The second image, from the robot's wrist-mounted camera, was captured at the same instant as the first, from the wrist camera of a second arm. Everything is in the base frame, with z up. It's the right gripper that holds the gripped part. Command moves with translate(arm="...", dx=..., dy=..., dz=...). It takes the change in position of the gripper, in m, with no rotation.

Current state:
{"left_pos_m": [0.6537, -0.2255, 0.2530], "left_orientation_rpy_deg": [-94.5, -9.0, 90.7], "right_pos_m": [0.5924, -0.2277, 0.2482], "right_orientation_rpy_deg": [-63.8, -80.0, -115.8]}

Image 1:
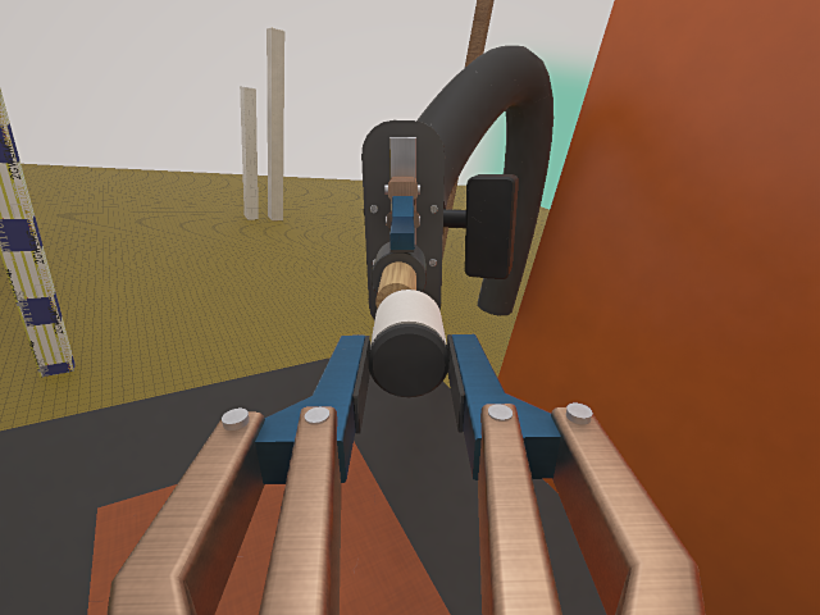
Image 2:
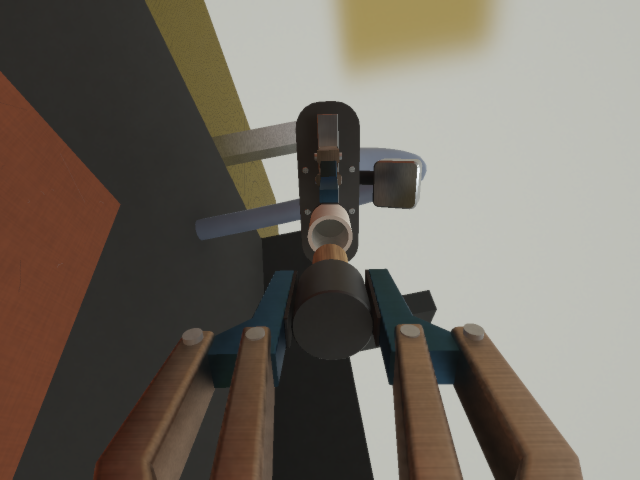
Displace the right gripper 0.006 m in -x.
translate(arm="right", dx=-0.0060, dy=0.0000, dz=0.0000)
